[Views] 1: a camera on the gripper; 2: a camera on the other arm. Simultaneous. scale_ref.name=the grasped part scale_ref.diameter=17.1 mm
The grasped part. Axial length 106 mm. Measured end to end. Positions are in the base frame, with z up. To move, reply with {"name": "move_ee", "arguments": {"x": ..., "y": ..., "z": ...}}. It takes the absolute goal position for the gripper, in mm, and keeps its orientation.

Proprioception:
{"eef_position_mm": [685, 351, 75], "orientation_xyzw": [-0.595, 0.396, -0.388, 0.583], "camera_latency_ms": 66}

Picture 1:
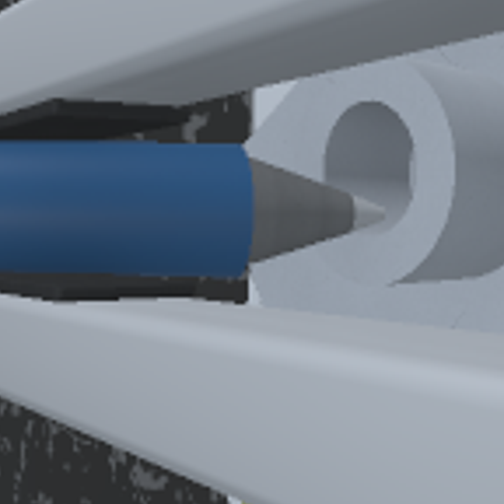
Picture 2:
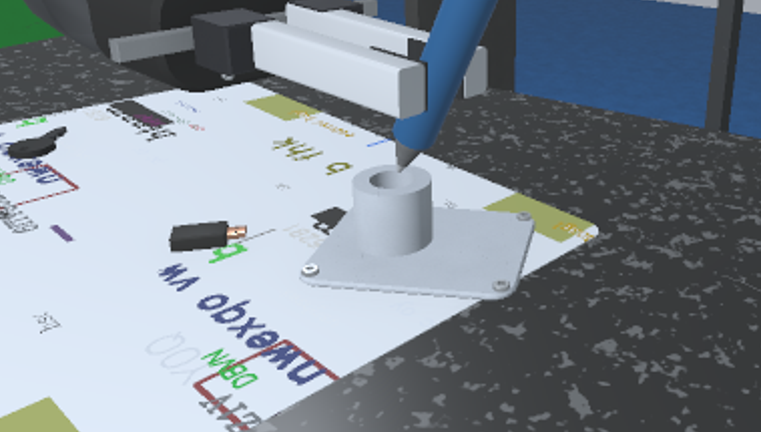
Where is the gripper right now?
[685, 351, 75]
